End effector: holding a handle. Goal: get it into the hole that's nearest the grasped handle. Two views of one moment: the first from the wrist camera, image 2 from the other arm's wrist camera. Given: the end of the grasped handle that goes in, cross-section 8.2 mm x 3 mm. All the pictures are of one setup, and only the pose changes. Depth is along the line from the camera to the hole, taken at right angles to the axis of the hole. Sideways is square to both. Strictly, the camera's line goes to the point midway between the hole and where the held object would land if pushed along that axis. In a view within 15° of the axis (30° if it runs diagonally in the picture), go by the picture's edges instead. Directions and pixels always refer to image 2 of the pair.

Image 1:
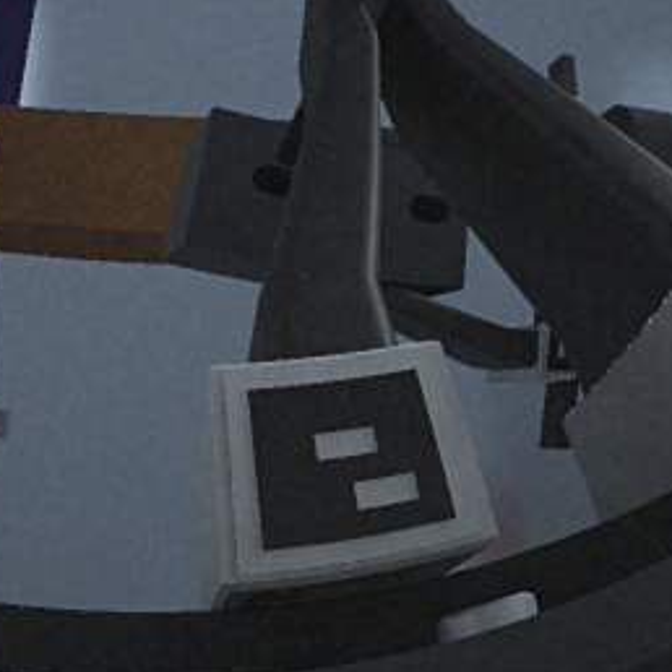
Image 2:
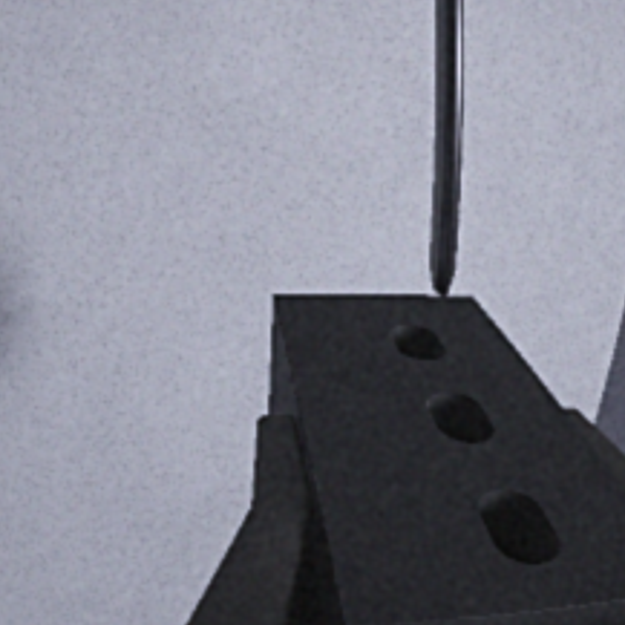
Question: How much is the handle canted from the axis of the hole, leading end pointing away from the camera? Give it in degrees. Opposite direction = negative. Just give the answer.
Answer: -9

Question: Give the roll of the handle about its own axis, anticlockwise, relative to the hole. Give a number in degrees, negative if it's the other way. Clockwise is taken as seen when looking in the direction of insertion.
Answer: -3

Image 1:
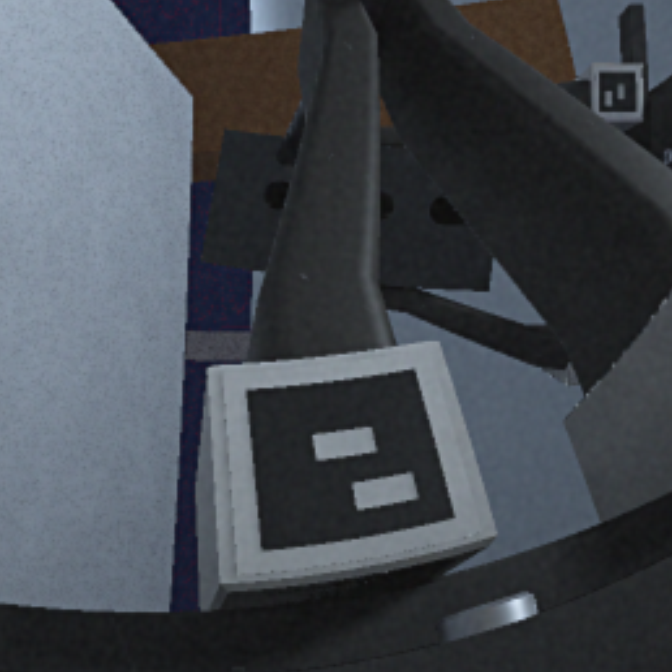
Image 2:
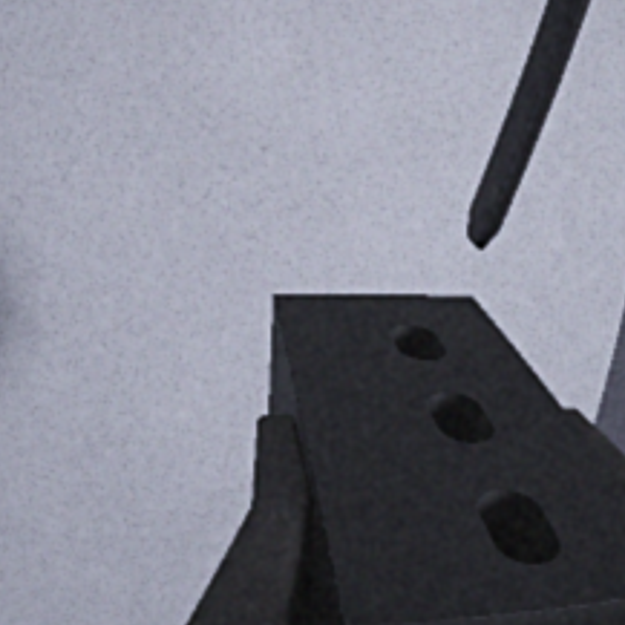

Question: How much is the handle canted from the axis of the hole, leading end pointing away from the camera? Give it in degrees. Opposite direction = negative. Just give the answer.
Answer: 6

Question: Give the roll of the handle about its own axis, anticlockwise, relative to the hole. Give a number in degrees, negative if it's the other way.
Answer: 6

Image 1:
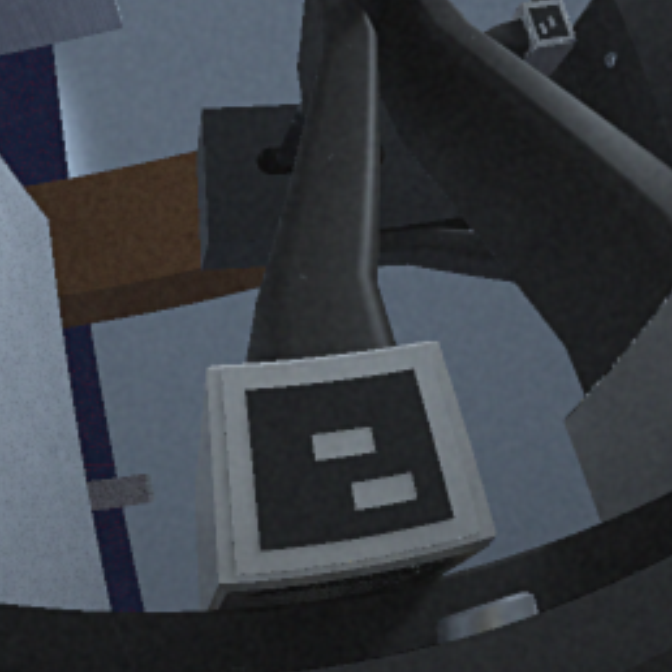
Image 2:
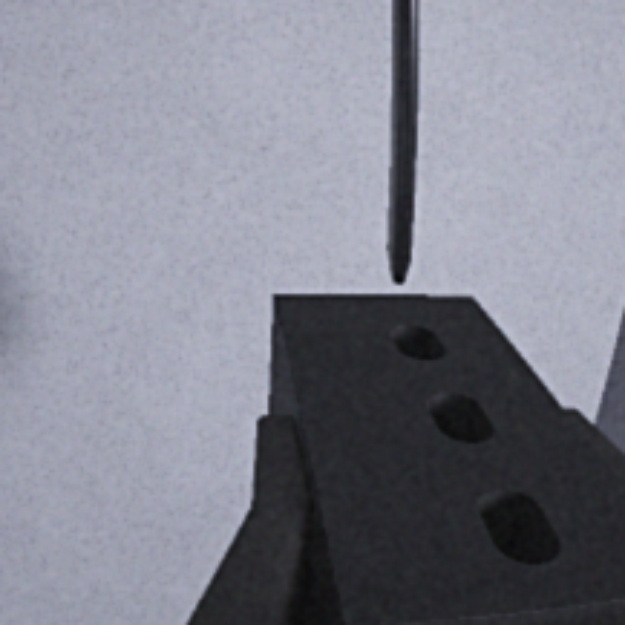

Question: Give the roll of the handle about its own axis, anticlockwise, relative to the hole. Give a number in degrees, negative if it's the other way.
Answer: -4

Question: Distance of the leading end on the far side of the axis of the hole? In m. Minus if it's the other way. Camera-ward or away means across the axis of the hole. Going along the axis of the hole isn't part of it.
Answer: -0.0014

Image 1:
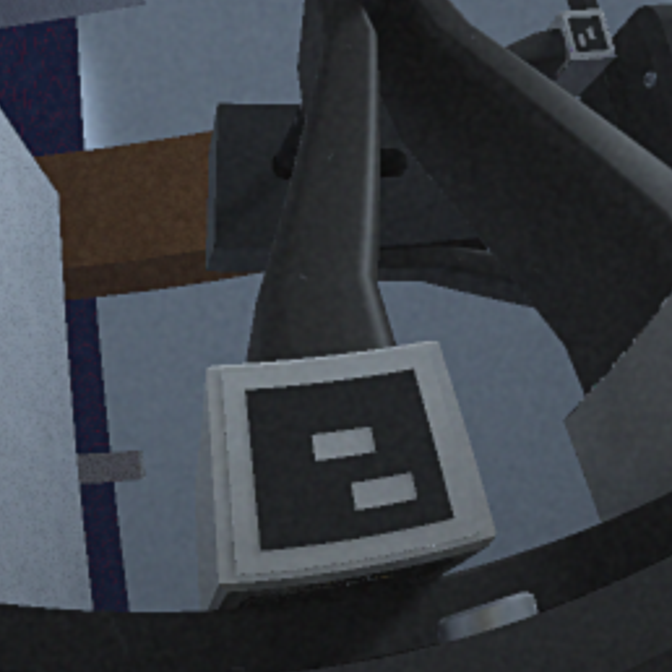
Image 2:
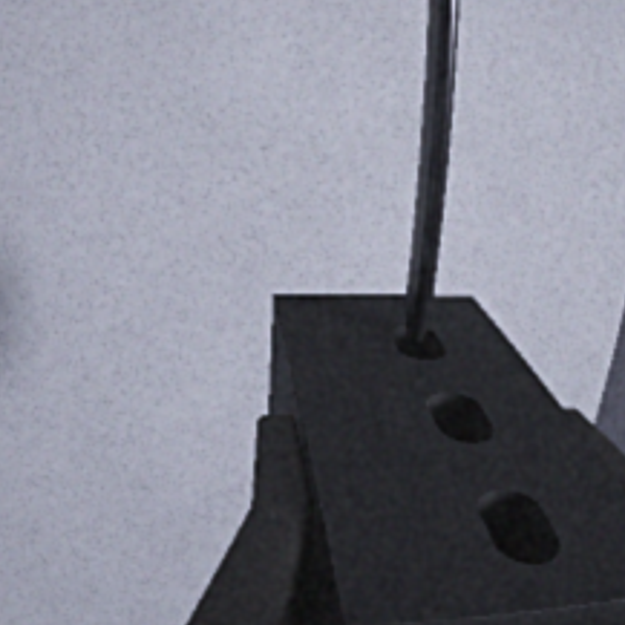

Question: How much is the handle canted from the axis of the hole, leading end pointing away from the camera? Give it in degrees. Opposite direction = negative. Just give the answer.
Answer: 0

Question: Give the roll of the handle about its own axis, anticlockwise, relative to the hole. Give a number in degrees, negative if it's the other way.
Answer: 0

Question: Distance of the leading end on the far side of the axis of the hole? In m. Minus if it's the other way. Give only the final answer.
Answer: 0.0020
